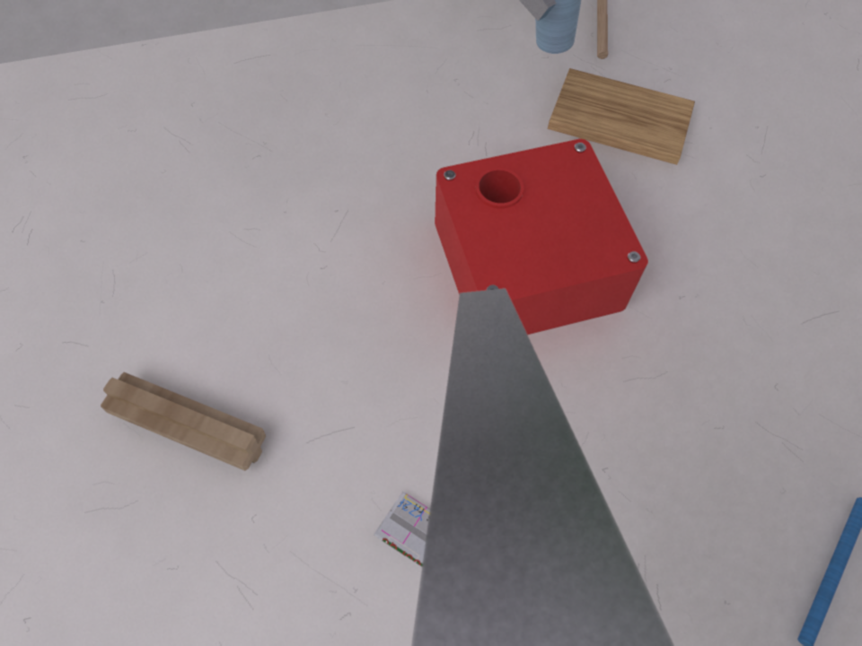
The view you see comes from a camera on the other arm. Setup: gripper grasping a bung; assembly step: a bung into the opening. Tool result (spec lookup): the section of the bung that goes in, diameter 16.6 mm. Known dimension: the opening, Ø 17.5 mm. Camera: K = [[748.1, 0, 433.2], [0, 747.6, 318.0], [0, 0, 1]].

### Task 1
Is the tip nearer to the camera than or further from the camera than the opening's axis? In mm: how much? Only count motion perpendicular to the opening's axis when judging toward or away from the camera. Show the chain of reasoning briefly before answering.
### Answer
Tip at (555, 40), opening at (499, 186)
Gap along the axis ≈ 44.1 mm
Pushed straight in, it lands at (539, 121)
Its miss has a component of 70.7 px further from the camera
Scale that way ≈ 1.79 px/mm
Offset = 70.7 / 1.79 = 39.5 mm
Final answer: 39.5 mm further

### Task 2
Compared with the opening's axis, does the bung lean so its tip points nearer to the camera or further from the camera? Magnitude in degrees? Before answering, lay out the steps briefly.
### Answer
If it were straight, the bung would be seen about 50° from end-on
It's seen about 49° from end-on
Its upper end leans 50 - 49 = 1° nearer to the camera, so its tip points further from the camera
Final answer: 1° further

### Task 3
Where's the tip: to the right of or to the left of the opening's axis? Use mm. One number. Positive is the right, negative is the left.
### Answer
11.8

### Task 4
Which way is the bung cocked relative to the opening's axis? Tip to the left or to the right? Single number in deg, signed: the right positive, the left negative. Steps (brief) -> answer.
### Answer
Tip at (555, 40)
10 mm back along its center line: (556, 18)
If it were straight, that would be at (559, 18)
The difference has a component of 2.6 px to the left
At about 2.67 px/mm, that's 2.6 / 2.67 = 1.0 mm
Its upper end leans asin(1.0 / 10) = 6° that way, so its tip points to the right
Final answer: 6
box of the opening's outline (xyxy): [478, 170, 520, 203]
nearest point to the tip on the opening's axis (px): (511, 109)
